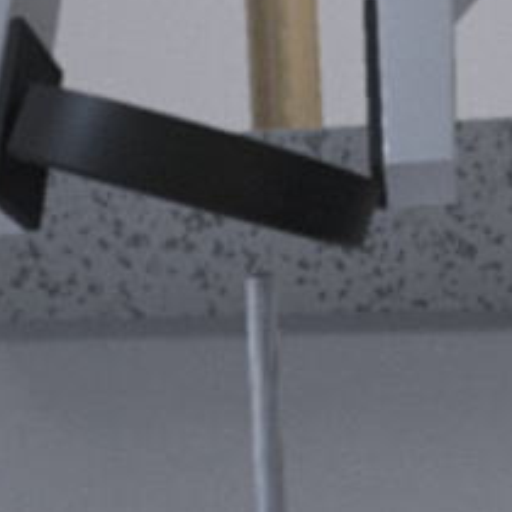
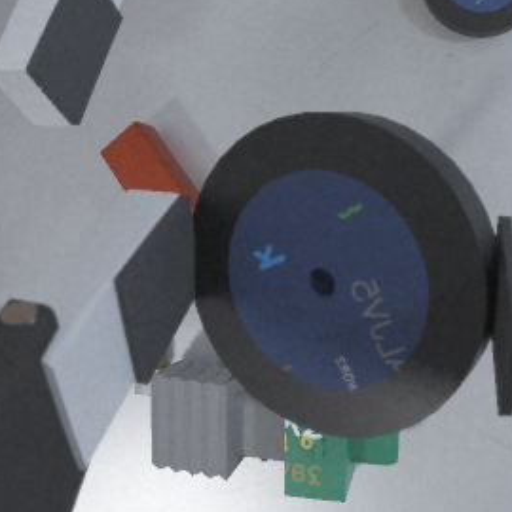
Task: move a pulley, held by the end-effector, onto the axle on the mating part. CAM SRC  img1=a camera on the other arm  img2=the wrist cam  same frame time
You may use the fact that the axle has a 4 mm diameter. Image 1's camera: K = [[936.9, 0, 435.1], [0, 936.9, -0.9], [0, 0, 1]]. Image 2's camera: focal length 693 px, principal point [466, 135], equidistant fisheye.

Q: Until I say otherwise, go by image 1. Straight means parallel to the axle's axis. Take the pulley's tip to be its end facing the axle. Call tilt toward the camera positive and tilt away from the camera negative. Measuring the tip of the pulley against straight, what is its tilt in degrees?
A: +6°
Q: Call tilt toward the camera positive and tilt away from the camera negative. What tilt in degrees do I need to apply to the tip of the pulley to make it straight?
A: -6°
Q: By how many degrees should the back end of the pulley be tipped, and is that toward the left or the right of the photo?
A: 20°, toward the left.
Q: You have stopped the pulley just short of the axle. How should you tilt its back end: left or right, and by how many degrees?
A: Left, 20°
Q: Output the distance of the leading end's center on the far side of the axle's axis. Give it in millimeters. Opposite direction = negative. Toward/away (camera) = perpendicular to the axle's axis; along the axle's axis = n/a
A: 2
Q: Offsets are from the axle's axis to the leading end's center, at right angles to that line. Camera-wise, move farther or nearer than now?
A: Nearer
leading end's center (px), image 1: [190, 203]
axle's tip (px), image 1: [260, 274]
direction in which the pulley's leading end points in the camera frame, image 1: [-0.26, 0.93, -0.25]
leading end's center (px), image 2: [349, 269]
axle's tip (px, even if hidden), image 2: [303, 258]
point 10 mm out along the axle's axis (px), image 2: [291, 262]
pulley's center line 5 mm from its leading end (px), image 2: [334, 276]
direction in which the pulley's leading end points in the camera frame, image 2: [0.28, -0.04, 0.96]
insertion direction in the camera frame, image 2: [-0.05, 0.11, 0.99]
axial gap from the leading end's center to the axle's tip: 10 mm
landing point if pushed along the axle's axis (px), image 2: [355, 264]
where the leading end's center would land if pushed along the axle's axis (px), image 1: [193, 278]
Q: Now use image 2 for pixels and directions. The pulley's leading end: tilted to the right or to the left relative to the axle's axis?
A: right
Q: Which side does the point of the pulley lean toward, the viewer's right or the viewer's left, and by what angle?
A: The viewer's right, 19°
